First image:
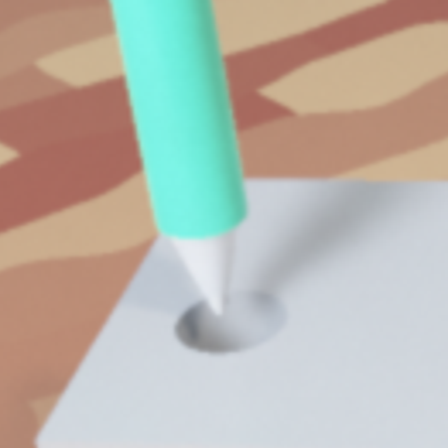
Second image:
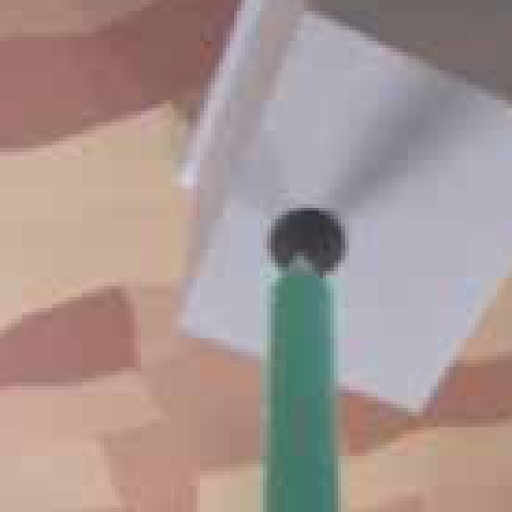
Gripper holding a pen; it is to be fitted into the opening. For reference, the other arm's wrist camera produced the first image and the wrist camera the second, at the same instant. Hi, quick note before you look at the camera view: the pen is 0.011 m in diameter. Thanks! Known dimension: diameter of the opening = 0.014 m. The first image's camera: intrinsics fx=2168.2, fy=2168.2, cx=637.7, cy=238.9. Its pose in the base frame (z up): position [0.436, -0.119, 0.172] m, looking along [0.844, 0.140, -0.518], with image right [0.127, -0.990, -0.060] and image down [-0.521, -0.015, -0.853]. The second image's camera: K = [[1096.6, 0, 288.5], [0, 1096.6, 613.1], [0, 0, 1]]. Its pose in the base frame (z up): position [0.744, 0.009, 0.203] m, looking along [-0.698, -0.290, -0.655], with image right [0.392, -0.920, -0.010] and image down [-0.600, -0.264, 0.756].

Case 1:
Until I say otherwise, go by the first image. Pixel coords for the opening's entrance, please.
[231, 321]
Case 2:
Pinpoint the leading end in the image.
[220, 312]
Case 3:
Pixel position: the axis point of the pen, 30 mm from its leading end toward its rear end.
[179, 94]
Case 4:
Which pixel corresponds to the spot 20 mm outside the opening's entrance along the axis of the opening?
[205, 180]
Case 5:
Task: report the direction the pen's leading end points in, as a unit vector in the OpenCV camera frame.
[0.06, 0.85, 0.52]
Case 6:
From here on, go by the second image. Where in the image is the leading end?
[300, 255]
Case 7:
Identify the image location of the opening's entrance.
[307, 244]
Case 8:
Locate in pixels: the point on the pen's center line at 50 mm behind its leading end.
[301, 442]
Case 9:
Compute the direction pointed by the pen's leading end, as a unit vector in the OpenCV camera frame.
[0.01, -0.76, 0.65]
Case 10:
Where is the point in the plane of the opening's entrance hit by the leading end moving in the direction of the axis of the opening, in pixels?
[300, 248]
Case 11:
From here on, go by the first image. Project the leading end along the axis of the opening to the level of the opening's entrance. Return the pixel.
[223, 326]
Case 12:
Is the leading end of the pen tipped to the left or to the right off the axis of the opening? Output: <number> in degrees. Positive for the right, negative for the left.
0
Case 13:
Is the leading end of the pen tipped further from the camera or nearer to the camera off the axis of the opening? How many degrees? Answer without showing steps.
0°
